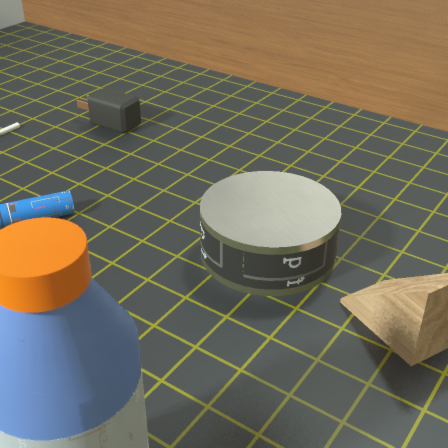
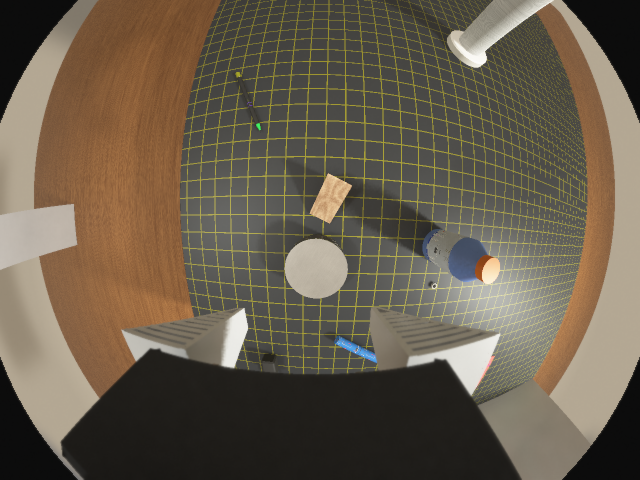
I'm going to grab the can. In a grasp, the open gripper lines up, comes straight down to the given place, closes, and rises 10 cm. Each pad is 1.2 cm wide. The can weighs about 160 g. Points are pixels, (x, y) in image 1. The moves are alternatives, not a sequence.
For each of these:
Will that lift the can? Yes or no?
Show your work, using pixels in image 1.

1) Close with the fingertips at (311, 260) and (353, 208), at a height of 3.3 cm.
Way in: clear.
The fingers overlap it by 0.2 cm from their tips.
They meet a corner or a slope.
That's too steep for friction to hold.
Answer: No

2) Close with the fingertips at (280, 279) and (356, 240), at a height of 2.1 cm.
Way in: clear.
The fingers overlap it by 1.4 cm from their tips.
They meet a corner or a slope.
That's too steep for friction to hold.
Answer: No
